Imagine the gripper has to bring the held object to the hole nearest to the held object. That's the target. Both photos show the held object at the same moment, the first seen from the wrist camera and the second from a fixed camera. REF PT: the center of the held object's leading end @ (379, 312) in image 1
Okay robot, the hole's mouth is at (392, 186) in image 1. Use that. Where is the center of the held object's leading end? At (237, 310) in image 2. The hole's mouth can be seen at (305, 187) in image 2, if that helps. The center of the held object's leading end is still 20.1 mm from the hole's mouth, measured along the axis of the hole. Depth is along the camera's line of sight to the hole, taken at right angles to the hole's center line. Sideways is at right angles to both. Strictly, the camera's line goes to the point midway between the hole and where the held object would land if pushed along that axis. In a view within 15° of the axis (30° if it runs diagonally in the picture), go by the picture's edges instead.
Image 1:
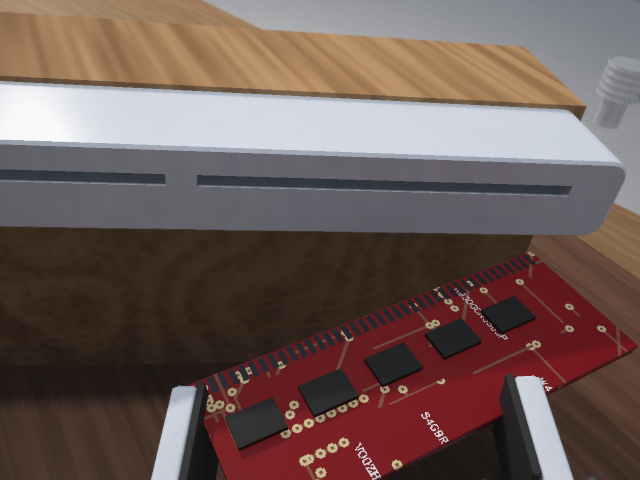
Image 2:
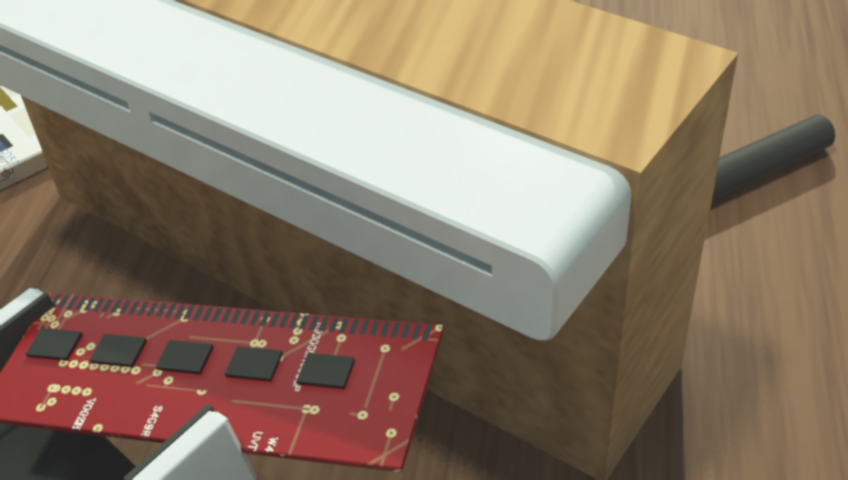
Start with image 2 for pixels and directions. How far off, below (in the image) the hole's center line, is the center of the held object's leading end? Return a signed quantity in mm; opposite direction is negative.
8

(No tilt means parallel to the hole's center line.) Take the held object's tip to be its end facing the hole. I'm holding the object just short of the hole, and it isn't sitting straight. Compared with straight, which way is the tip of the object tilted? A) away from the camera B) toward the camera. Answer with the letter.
A

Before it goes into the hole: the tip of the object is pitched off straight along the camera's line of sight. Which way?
Away from the lens

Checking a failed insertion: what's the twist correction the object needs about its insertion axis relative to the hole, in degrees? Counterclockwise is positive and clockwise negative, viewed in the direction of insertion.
-6°

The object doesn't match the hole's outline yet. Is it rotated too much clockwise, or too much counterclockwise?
It's rotated too much counterclockwise.

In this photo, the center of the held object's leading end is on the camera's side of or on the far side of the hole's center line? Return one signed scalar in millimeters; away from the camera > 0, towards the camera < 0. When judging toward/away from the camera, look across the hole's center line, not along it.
17

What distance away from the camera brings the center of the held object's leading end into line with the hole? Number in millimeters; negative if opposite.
-17

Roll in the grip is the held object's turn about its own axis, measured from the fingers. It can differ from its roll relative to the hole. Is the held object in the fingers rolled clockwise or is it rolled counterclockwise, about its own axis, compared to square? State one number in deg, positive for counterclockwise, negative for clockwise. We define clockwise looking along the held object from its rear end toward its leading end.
-5
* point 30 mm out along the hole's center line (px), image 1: (427, 278)
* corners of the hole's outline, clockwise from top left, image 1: (200, 175), (569, 186), (564, 196), (200, 186)
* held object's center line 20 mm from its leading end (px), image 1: (435, 384)
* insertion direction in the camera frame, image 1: [-0.11, -0.62, 0.78]
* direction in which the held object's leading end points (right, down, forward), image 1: [-0.46, -0.60, 0.66]
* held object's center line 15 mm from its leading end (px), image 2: (209, 371)
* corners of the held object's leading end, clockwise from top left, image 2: (59, 293), (432, 323), (434, 329), (62, 298)
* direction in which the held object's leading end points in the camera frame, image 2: [0.24, -0.70, 0.67]
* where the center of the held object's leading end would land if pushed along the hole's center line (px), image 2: (303, 247)
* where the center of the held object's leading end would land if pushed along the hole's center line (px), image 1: (363, 251)

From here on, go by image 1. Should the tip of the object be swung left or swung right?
It should be swung right.

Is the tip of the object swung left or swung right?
It's swung left.

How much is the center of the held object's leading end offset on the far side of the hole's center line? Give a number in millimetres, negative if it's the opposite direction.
15

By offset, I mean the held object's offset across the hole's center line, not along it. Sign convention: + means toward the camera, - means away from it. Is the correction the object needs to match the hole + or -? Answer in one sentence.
The correction is +.
